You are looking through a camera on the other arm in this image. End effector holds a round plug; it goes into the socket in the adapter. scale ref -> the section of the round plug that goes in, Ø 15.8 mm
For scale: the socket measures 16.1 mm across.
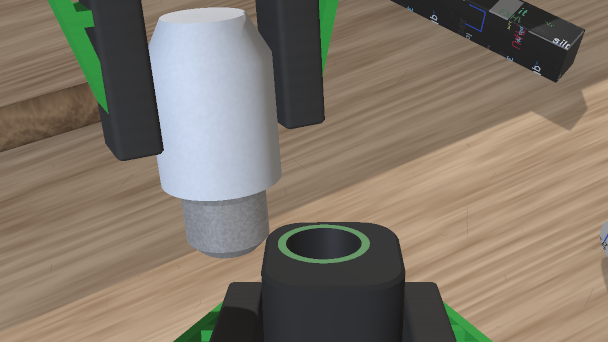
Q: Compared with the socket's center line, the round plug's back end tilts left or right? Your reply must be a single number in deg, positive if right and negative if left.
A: -3
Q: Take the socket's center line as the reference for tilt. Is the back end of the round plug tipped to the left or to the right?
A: left
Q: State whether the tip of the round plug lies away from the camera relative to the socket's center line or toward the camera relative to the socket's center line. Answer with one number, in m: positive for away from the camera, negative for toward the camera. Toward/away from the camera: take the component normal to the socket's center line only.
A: -0.012
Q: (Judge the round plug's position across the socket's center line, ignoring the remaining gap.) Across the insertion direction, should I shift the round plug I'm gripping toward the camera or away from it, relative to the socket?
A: I should shift it away from the camera.
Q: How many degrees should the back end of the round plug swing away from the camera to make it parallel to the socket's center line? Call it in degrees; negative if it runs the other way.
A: 1
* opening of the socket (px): (323, 243)
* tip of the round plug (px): (229, 245)
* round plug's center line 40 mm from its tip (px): (204, 34)
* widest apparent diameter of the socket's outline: 76 px
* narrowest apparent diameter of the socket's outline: 32 px
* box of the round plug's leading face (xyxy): [201, 233, 258, 258]
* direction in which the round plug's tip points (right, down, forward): [0.05, 0.89, 0.46]
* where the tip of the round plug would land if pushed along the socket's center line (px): (231, 270)
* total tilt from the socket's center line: 3°
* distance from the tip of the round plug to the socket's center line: 0.022 m
